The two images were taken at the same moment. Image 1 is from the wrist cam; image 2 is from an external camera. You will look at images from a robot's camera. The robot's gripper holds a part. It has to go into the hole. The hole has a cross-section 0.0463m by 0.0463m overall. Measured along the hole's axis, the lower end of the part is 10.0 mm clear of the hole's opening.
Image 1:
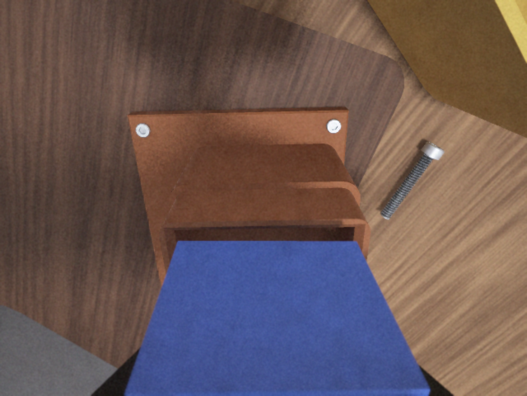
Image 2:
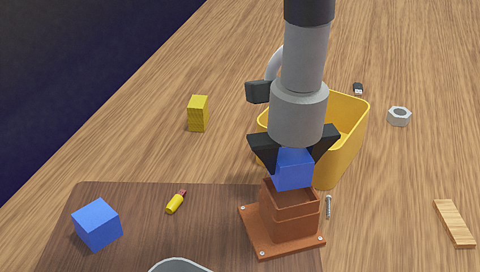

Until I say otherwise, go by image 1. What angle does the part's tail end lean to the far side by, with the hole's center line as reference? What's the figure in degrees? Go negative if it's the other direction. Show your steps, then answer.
Leading end at (265,308)
20 mm back along its center line: (269,383)
If it were straight, that would be at (266,383)
The difference has a component of 0.5 px to the near side
At about 3.42 px/mm, that's 0.5 / 3.42 = 0.1 mm
Its tail end leans asin(0.1 / 20) = 0° that way
Final answer: 0
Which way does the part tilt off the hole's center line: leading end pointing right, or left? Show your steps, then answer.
Leading end at (265,308)
20 mm back along its center line: (269,383)
If it were straight, that would be at (266,383)
The difference has a component of 3.5 px right
At about 5.18 px/mm, that's 3.5 / 5.18 = 0.7 mm
Its tail end leans asin(0.7 / 20) = 2° that way, so its leading end points left
Final answer: left
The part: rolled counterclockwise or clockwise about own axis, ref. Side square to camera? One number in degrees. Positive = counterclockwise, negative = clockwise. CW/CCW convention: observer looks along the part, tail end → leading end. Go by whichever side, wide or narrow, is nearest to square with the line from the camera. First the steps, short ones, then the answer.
Across its leading end, its midline runs from (185,308) to (344,307)
Square to the camera, that would run from (185,312) to (345,303)
So it's rolled about 4° clockwise
Final answer: -4
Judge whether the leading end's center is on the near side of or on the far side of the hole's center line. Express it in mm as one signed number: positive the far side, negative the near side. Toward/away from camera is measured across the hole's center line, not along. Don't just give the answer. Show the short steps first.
Image 1: leading end at (265,308), hole at (266,303)
Image 2: leading end at (288,177), hole at (290,188)
Let g be the gap along the axis, d the offset away from image 1's camera, and s the offset to the right in image 1
s ≈ -0.1 mm
In image 1 it looks 1.2 mm out along the axis: 0.68 g + 0.73 d = 1.2
In image 2 it looks 12.1 mm out along the axis: 0.72 g - 0.63 d + 0.3 s = 12.1
Solving: g = 10.1 mm, d = -7.7 mm
Final answer: -7.7
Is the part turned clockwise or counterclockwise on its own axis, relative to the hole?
clockwise
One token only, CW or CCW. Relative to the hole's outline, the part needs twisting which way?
CCW
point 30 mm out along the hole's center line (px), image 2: (292,169)
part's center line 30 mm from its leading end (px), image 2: (290,157)
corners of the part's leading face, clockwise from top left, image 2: (266,169), (298,164), (310,186), (277,192)
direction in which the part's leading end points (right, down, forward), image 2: [-0.03, 0.80, 0.60]
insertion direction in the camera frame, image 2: [0.00, 0.79, 0.61]
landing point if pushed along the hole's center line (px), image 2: (287,184)
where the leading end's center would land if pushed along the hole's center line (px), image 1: (265,281)
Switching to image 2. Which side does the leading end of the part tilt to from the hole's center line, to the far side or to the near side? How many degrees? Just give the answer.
near side, 1°
